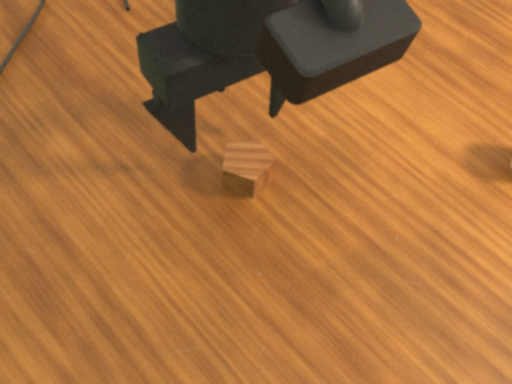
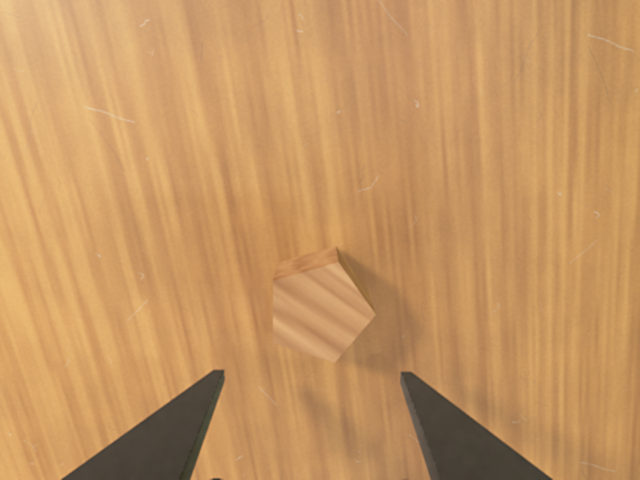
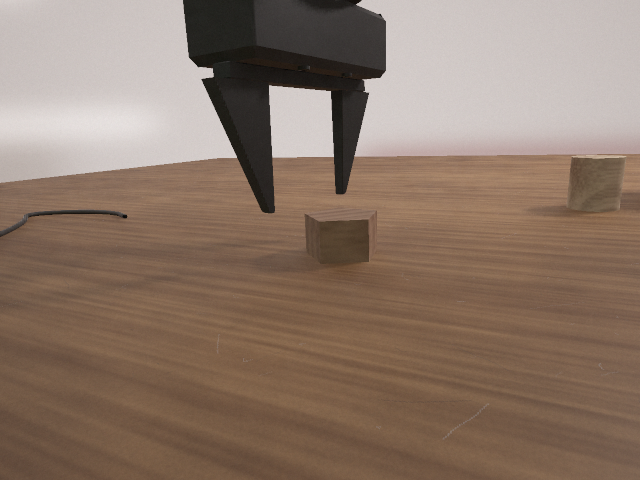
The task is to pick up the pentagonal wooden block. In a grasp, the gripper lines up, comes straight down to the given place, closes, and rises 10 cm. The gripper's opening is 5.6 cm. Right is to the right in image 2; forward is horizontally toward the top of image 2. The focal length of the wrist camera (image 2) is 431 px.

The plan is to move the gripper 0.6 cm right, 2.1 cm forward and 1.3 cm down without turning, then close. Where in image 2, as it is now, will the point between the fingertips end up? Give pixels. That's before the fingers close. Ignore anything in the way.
[329, 299]

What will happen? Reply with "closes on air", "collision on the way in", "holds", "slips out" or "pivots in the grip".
holds

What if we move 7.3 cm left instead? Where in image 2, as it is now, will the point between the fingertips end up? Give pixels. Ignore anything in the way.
[83, 376]

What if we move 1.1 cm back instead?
[312, 405]
